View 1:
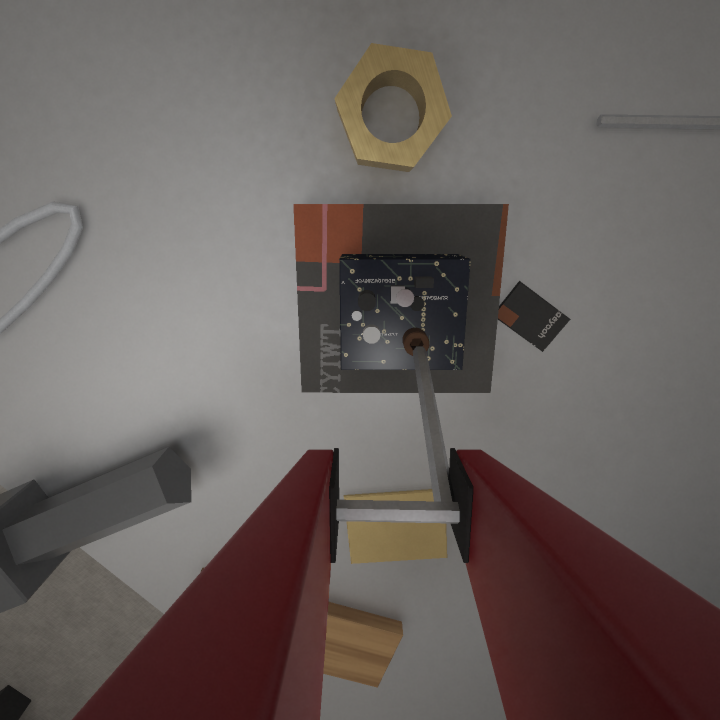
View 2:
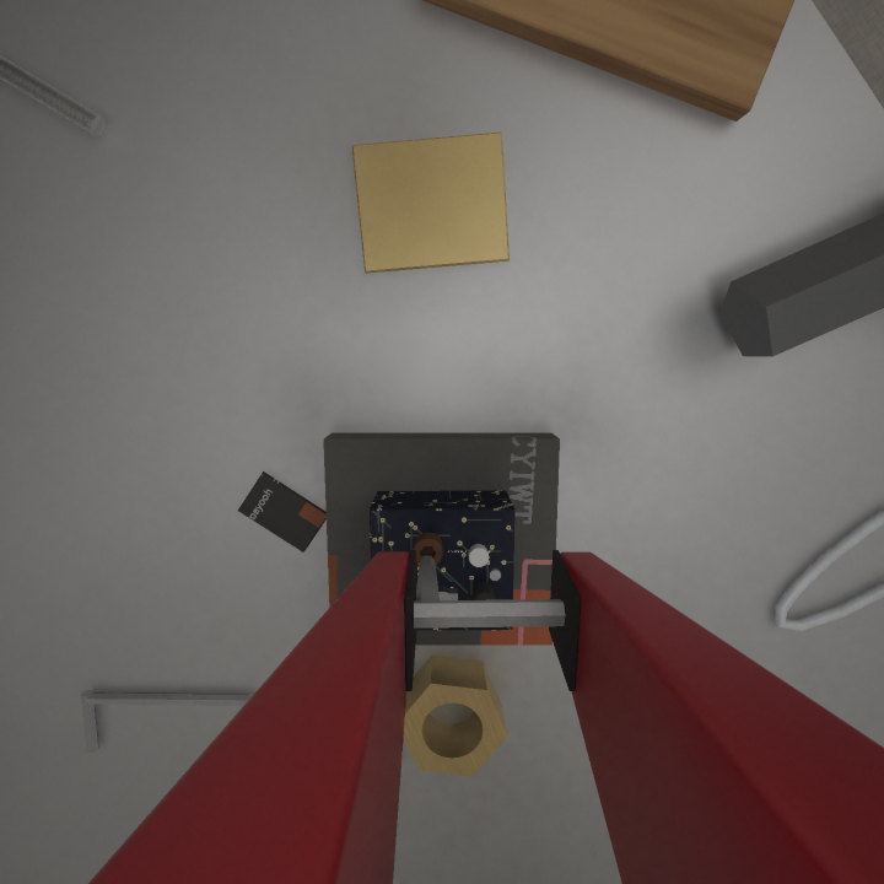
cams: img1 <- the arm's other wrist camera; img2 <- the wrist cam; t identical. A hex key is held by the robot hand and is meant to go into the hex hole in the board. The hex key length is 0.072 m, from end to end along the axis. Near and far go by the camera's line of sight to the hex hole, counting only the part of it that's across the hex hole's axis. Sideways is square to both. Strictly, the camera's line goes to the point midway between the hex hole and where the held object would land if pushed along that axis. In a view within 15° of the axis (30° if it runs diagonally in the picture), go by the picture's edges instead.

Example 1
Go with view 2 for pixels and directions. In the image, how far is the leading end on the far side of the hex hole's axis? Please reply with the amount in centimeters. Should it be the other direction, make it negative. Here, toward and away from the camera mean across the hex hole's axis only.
-0.01

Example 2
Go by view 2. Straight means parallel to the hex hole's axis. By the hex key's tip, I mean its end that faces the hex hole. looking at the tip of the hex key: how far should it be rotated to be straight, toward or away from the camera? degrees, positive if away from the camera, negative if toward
-14.5°

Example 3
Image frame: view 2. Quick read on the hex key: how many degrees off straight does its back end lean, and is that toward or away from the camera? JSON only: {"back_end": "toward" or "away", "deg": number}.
{"back_end": "toward", "deg": 14.5}

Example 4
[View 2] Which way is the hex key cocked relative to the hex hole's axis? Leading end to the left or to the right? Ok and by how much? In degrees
Left, 0.4 degrees

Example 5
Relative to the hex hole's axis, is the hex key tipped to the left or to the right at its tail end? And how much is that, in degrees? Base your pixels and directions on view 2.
Right, 0.4 degrees
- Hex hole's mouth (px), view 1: (416, 344)
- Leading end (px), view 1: (419, 351)
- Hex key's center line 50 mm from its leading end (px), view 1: (436, 450)
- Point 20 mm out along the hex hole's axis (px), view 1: (423, 360)
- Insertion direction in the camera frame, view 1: [0.01, -0.31, 0.95]
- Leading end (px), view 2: (427, 562)
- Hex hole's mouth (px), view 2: (427, 553)
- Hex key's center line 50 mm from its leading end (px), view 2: (427, 593)
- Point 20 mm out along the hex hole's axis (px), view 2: (426, 578)
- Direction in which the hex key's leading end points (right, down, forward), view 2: [-0.03, 0.09, 1.00]
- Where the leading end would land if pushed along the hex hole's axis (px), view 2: (427, 553)
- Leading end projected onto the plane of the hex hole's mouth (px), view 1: (416, 344)

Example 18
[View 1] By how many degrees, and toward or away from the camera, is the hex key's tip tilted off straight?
12.7 degrees, toward the camera.

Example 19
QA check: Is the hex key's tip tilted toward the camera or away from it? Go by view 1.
The tip is tilted 12.7° toward the camera.

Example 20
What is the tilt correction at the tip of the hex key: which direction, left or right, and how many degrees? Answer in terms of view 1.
Left, 7.0°
